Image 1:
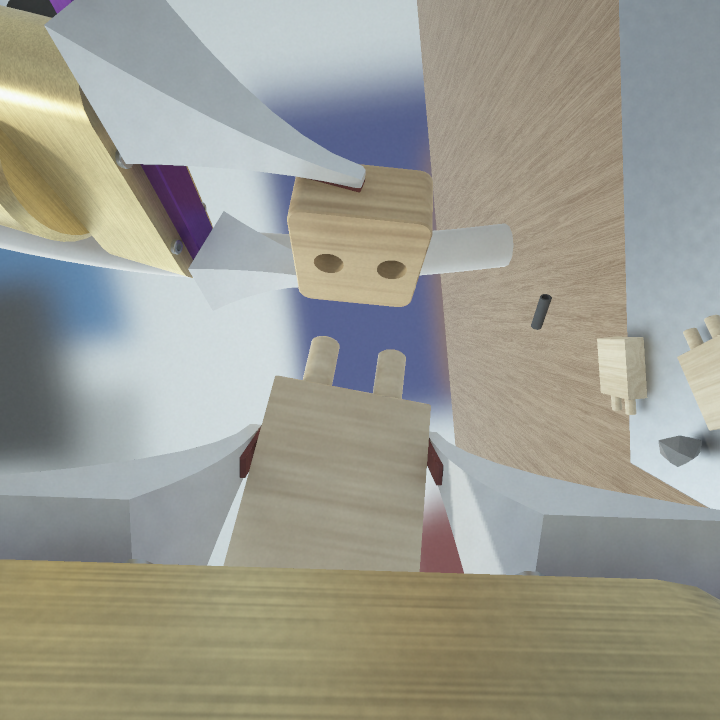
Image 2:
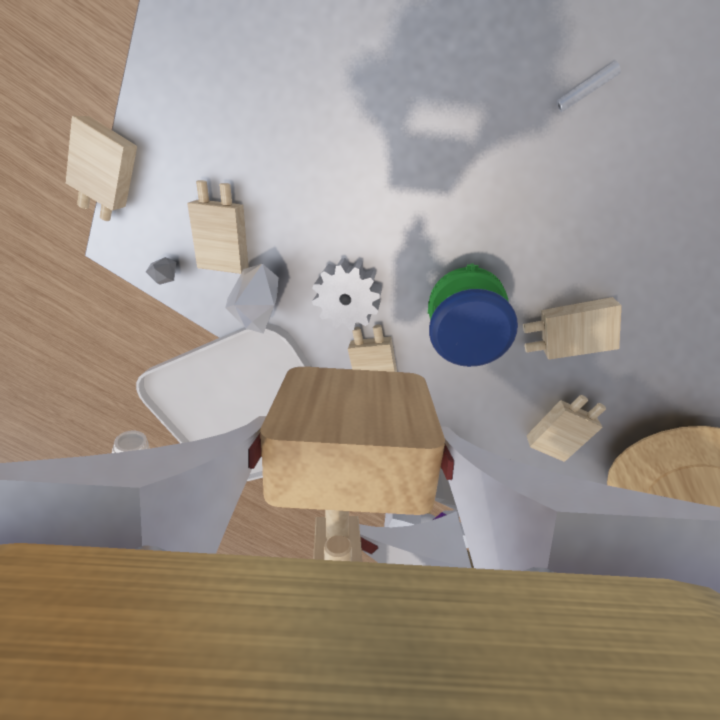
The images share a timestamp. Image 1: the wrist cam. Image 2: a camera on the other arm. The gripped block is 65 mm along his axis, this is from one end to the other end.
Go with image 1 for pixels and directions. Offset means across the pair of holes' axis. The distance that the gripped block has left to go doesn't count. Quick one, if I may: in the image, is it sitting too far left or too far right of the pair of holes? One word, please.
right
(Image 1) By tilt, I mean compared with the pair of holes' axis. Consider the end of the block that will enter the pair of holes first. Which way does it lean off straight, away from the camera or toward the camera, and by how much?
Away from the camera, 2.2°
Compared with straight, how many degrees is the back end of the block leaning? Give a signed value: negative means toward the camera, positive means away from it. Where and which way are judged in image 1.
-2.2°
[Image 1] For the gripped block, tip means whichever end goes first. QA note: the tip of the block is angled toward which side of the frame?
Right
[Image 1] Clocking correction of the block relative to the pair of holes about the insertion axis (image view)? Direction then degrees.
CCW 4.5 deg
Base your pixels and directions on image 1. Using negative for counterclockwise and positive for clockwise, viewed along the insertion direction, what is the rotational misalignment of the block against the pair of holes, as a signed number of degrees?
+4.5°
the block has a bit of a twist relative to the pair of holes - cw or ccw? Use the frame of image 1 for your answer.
cw
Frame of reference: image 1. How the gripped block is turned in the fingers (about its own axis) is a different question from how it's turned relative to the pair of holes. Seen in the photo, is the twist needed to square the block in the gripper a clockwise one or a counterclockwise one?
It's a counterclockwise twist.
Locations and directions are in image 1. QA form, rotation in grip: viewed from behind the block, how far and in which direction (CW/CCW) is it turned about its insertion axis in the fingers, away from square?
4.8° CW
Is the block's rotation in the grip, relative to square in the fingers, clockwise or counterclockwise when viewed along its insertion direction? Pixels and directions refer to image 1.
Clockwise
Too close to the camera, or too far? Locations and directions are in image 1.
Too far.
